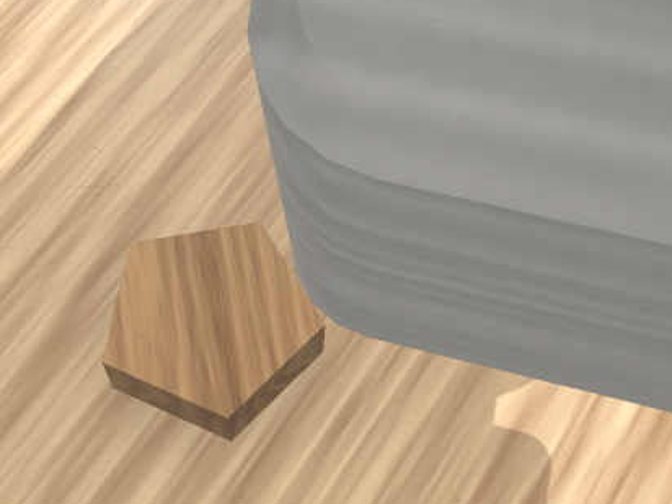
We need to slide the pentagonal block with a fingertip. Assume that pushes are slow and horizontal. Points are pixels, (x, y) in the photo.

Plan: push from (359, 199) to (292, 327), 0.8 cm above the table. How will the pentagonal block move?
It slides, and turns clockwise by about 20° (seen from above).
